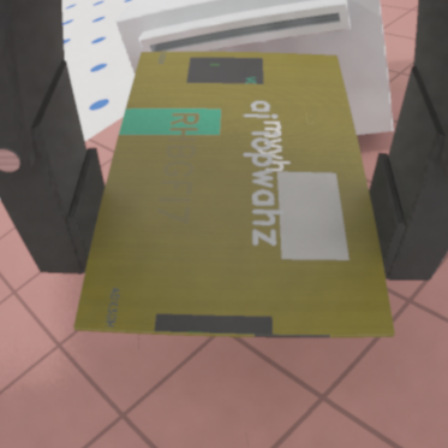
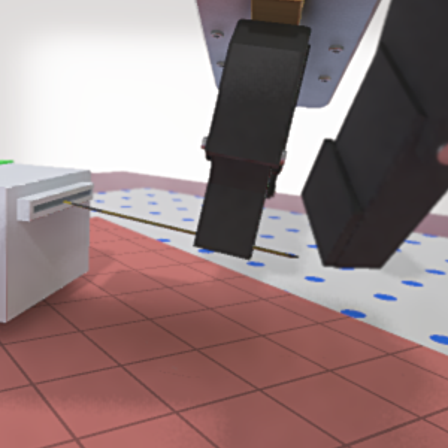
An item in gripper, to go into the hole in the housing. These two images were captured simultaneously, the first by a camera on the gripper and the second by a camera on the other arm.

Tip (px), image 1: [239, 52]
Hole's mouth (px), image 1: [242, 32]
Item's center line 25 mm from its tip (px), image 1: [238, 106]
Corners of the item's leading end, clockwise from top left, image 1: [146, 51], [332, 54], [332, 57], [146, 54]
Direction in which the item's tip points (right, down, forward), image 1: [0.03, -0.75, 0.66]
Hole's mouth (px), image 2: [65, 199]
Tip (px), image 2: [84, 207]
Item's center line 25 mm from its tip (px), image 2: [140, 220]
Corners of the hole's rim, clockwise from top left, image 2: [33, 206], [91, 188], [91, 194], [33, 213]
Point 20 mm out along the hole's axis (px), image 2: [108, 204]
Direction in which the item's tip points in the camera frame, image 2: [-0.93, -0.22, 0.30]
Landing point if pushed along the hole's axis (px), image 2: [65, 205]
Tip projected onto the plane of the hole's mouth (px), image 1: [242, 39]
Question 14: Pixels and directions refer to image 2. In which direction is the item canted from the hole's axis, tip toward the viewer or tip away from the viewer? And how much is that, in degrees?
6° toward
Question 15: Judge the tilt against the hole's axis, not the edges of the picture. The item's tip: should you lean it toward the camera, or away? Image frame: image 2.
away
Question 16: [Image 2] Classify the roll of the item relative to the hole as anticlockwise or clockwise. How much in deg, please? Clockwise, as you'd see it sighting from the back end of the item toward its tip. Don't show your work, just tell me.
14° clockwise
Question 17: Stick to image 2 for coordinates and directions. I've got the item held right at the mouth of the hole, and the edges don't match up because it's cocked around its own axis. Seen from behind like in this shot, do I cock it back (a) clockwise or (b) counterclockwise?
b
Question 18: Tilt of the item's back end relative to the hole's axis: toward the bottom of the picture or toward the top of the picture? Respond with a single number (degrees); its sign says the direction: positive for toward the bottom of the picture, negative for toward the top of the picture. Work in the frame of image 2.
7
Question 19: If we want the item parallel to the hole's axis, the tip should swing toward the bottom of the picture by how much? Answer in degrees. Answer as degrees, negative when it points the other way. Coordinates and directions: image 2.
7
